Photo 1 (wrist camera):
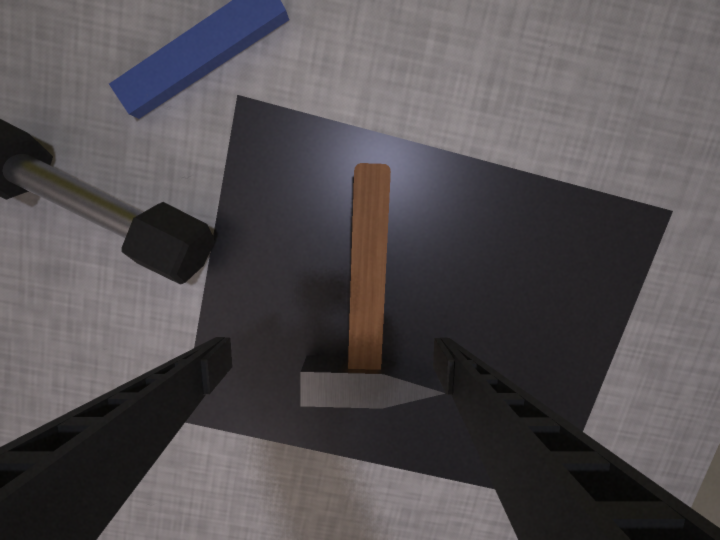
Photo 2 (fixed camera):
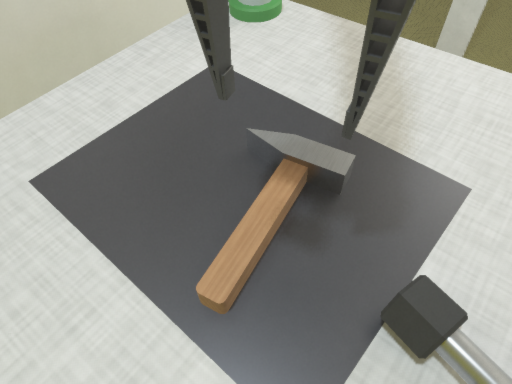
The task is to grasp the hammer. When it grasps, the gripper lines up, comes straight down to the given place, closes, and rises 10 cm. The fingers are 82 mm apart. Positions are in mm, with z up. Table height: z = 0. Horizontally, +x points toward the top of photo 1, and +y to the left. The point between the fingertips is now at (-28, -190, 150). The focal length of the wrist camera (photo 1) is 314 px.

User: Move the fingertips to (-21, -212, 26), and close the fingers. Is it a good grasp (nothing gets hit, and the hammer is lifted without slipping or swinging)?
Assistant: No

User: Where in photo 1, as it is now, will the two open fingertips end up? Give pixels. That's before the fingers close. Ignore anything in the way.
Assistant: (320, 276) and (423, 277)

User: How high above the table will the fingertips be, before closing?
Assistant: 26 mm
